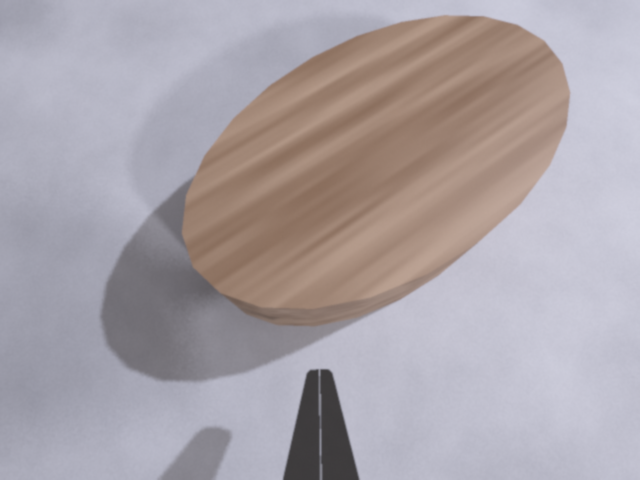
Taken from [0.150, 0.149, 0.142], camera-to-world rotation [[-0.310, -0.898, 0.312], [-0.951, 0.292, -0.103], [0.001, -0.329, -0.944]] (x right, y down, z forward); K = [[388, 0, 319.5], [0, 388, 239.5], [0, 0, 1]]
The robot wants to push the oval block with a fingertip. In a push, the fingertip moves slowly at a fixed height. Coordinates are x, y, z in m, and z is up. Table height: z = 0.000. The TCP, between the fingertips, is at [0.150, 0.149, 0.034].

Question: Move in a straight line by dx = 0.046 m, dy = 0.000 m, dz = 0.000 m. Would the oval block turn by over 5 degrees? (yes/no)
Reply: yes
